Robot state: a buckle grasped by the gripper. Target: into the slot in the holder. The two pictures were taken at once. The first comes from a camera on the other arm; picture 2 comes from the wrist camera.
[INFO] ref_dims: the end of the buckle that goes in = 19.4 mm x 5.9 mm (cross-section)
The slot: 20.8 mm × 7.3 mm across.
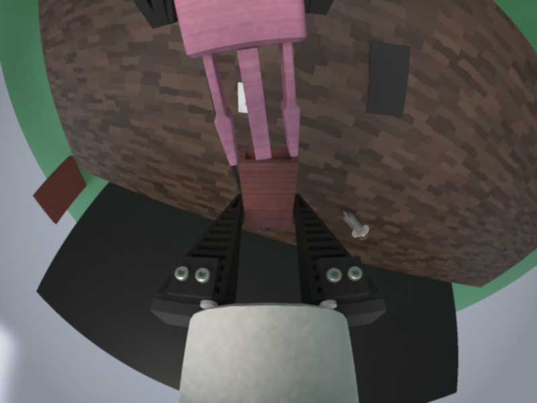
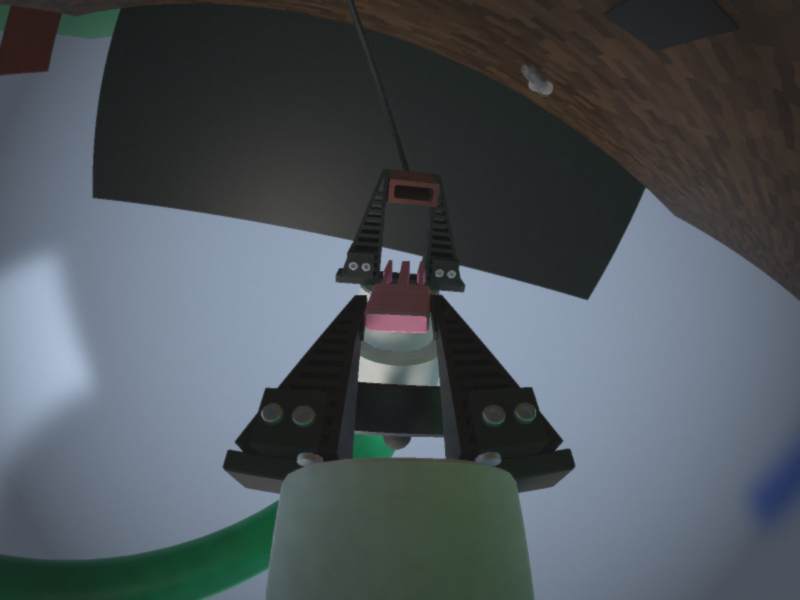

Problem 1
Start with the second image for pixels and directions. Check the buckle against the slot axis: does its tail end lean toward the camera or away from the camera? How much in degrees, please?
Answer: toward, 2 deg

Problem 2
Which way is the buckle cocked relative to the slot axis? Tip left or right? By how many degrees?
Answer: right, 6 deg

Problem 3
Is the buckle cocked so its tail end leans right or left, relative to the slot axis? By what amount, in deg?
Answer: left, 6 deg

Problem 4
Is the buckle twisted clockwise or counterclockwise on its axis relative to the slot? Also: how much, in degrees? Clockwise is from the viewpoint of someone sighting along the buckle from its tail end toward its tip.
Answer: counterclockwise, 6 deg

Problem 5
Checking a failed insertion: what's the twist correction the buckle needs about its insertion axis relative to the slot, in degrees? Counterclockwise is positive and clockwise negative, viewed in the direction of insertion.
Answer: -6°

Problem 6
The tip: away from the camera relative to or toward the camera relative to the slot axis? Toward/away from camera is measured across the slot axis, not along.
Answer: away

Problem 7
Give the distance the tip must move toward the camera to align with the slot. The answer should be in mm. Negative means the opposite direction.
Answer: 31

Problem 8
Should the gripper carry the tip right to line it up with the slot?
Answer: yes

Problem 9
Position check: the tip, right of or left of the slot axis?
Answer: left

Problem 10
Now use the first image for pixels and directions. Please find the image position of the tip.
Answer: (263, 154)

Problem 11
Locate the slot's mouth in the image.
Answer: (268, 154)

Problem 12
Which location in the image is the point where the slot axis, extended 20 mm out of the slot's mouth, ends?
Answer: (268, 113)

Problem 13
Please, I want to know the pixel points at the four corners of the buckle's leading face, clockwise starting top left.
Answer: (230, 153), (293, 143), (298, 155), (229, 165)

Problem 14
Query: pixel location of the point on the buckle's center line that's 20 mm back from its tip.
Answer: (251, 79)

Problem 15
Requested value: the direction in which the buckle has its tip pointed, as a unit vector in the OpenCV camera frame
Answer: [0.11, 0.67, 0.73]

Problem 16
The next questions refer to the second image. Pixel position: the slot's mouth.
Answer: (413, 193)

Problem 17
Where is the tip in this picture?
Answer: (406, 266)

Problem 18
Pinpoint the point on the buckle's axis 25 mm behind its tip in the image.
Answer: (402, 289)

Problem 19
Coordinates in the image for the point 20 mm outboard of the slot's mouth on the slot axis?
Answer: (416, 201)

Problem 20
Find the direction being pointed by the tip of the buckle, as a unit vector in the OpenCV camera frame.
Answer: [0.09, -0.49, 0.87]

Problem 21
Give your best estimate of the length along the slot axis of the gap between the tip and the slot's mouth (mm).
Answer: 23 mm

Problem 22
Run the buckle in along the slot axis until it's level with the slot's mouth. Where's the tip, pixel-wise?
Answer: (404, 249)

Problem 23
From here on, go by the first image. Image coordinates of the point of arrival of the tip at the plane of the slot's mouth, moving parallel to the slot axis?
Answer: (264, 210)
